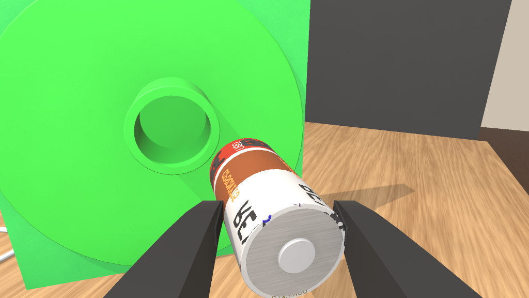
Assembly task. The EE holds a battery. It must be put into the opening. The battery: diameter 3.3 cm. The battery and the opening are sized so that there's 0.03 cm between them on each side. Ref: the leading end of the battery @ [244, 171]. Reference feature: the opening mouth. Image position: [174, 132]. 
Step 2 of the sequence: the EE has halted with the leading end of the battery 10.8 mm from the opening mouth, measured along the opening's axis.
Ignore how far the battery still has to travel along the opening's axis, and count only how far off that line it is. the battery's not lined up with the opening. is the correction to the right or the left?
to the left

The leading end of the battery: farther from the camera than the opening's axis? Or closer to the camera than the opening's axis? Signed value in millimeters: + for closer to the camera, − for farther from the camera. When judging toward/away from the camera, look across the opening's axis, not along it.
-24.6

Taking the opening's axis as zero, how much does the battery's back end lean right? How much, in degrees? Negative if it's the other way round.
1.7
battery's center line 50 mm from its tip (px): [282, 232]
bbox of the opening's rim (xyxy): [133, 95, 211, 167]
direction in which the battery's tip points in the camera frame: [-0.30, -0.33, 0.90]
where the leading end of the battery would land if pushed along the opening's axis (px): [240, 163]
